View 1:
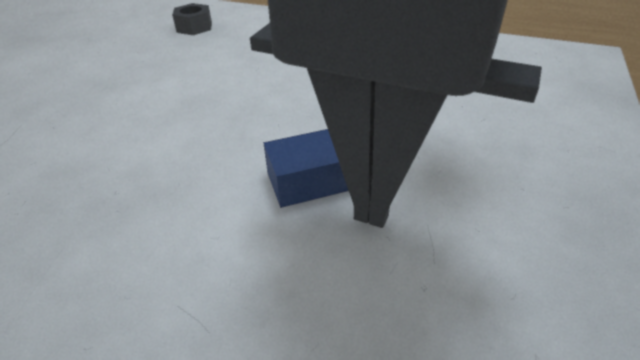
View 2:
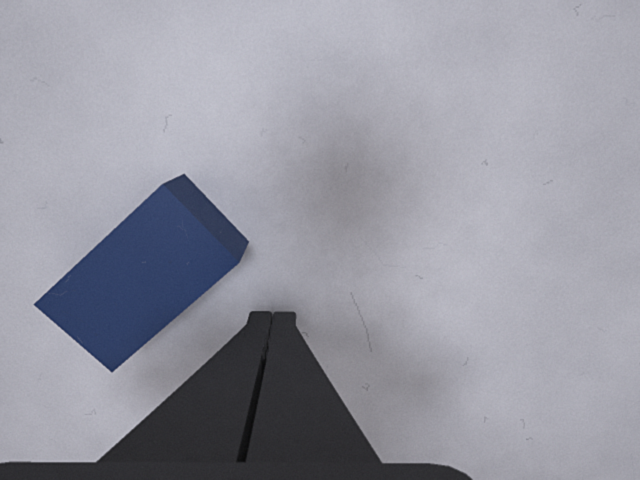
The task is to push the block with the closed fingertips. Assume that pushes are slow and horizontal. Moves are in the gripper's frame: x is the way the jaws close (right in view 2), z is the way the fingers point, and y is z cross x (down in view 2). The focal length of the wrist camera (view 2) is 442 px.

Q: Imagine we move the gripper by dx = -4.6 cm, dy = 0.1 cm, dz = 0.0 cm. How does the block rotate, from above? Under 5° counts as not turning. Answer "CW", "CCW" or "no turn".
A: CW
